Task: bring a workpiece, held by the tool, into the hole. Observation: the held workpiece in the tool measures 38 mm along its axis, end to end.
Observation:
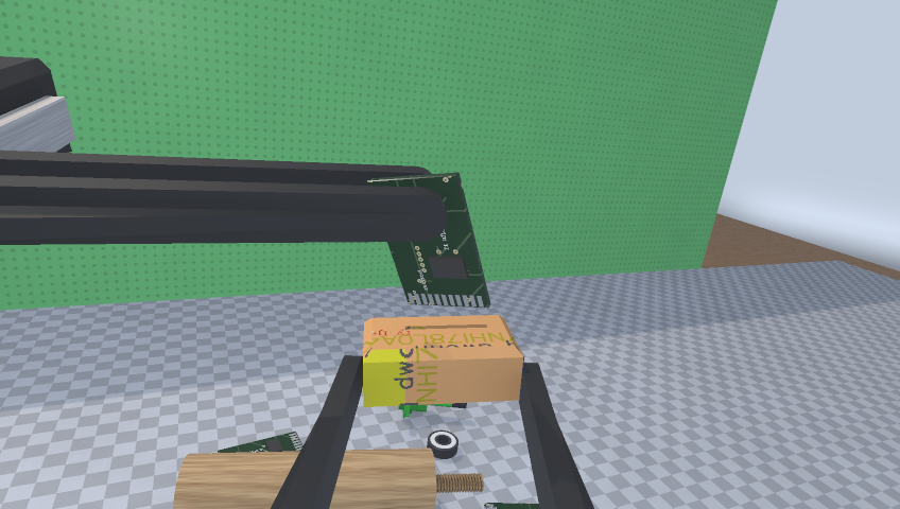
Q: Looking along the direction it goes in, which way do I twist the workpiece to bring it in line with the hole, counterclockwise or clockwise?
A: Twist it 30° counterclockwise.
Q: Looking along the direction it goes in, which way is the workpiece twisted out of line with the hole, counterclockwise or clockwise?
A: It's twisted 30° clockwise out of line.
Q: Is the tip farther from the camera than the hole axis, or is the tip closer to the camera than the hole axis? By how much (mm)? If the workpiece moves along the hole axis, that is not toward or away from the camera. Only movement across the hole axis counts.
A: Closer, 8.7 mm
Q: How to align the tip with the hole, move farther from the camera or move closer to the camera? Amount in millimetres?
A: Farther, 8.7 mm
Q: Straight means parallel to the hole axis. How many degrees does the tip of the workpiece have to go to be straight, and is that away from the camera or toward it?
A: 12°, toward the camera
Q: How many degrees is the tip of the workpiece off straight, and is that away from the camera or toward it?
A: 12°, away from the camera
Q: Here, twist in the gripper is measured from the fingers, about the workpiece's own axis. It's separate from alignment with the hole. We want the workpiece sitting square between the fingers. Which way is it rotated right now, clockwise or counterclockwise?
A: Right now it's rotated clockwise, by 30°.
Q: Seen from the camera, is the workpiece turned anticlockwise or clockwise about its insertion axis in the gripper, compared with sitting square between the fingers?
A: Clockwise
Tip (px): (448, 304)
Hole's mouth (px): (446, 326)
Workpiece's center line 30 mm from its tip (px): (419, 205)
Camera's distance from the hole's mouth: 15.4 cm
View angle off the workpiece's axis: 55°
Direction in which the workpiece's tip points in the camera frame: [0.23, 0.83, 0.50]
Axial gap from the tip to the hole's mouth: 11.1 mm
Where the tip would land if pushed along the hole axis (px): (446, 341)
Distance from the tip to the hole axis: 8.7 mm
